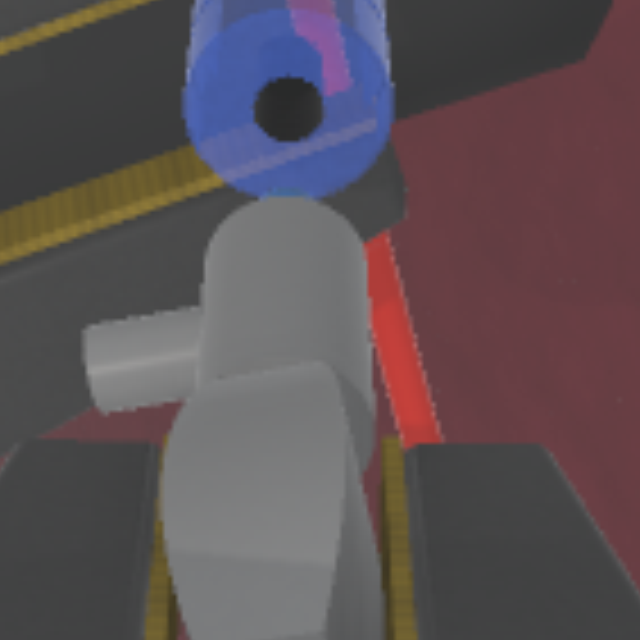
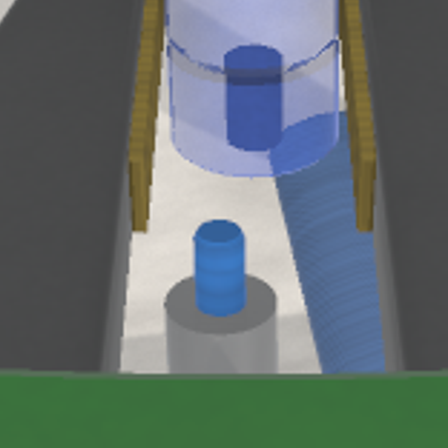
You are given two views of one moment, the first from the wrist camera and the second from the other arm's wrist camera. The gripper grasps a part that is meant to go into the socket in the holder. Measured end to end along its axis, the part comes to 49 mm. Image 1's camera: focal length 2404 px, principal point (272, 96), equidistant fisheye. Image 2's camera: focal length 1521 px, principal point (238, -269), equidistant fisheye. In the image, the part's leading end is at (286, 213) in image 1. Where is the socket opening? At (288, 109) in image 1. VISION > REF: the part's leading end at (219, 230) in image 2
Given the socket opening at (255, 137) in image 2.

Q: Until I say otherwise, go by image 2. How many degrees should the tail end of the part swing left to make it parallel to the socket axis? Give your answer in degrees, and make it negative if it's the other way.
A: -0.5

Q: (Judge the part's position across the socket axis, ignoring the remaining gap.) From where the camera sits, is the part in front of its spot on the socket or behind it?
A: in front

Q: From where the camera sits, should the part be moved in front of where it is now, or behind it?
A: behind
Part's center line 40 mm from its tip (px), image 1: (280, 598)
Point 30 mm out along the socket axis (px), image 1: (286, 338)
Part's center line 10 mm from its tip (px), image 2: (221, 327)
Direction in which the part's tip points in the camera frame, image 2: [-0.02, -0.97, -0.24]
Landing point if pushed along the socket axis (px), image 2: (215, 144)
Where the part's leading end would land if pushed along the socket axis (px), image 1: (287, 156)
